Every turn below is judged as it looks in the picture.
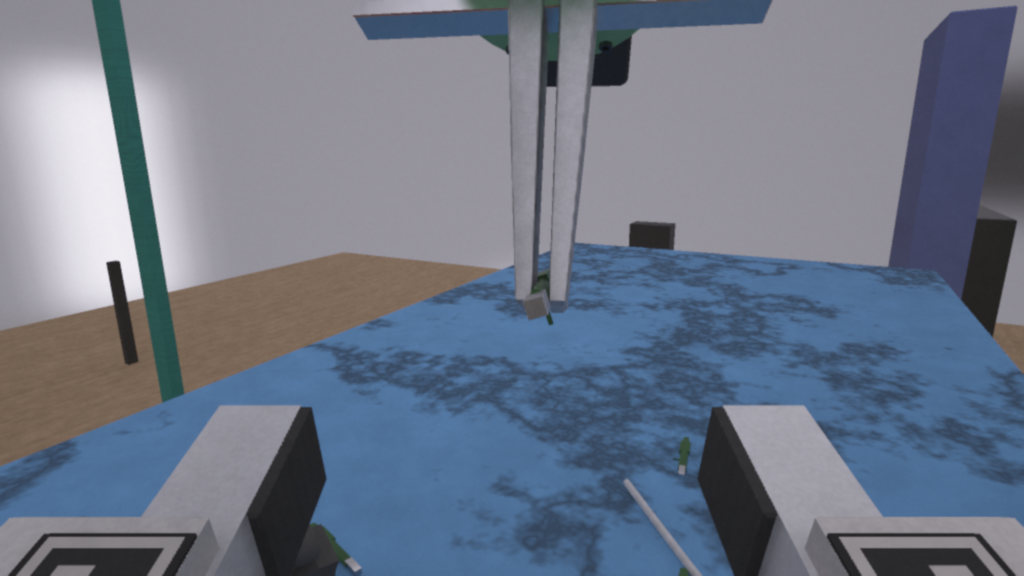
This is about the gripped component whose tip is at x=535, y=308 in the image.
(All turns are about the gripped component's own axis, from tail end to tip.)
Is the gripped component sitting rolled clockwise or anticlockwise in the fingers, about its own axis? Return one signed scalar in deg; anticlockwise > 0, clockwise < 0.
18
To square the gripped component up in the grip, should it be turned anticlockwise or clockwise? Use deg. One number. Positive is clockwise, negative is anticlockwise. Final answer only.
18
